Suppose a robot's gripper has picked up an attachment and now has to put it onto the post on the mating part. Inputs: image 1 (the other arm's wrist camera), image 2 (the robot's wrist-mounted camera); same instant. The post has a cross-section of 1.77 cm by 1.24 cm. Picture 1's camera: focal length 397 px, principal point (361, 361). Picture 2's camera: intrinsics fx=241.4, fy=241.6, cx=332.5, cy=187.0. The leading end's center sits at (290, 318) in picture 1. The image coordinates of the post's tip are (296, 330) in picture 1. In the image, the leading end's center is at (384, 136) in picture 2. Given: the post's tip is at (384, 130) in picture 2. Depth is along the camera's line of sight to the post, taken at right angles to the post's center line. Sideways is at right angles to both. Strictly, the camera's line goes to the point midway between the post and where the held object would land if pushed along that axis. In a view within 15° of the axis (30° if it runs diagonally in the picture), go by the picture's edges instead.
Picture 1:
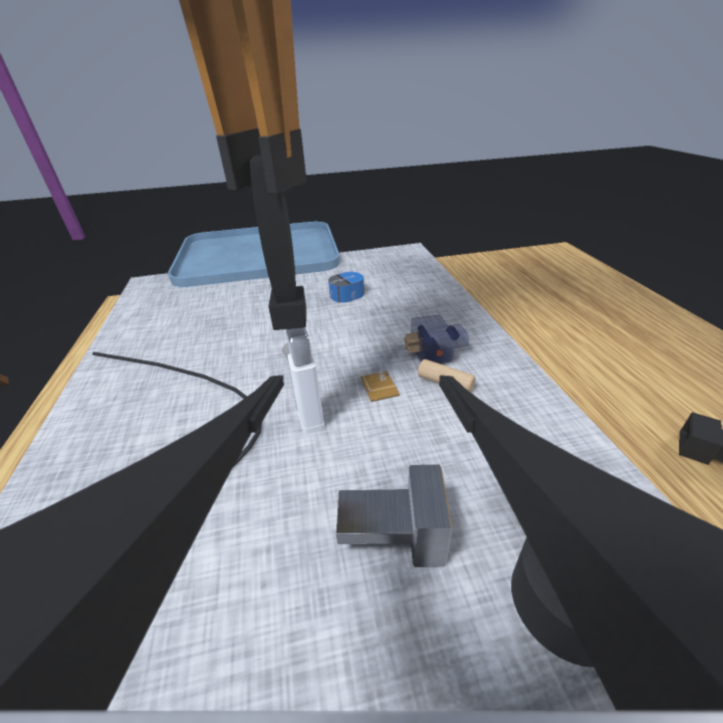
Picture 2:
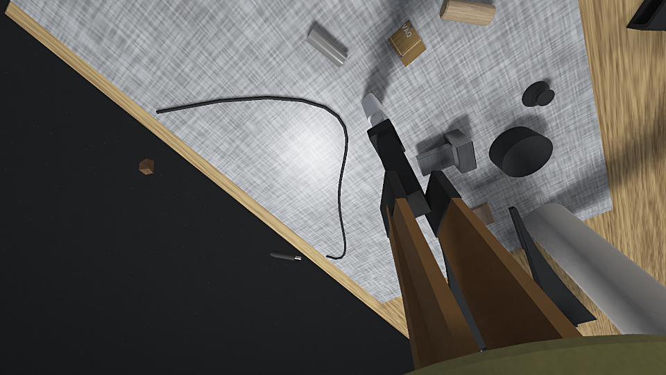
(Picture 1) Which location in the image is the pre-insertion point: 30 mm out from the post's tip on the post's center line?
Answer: (289, 286)

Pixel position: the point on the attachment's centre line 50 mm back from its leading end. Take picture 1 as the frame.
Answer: (276, 238)

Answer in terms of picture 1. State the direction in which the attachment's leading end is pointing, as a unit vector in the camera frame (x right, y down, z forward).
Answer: [0.04, 0.80, 0.60]

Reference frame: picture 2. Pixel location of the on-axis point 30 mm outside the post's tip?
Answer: (392, 146)

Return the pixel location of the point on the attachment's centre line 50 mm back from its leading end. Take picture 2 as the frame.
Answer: (398, 167)

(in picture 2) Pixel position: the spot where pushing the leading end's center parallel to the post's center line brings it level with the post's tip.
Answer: (382, 132)

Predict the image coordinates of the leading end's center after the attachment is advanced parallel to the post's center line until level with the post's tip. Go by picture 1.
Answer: (292, 331)

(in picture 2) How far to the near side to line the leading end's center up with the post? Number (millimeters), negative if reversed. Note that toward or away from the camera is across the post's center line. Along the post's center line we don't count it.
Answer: 0

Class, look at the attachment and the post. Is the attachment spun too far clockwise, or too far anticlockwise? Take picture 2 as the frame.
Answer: clockwise

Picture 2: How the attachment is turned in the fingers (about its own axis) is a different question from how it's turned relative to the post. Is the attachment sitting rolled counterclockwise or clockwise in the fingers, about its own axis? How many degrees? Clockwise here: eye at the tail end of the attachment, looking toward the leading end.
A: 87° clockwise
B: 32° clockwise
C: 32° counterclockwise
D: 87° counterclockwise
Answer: C
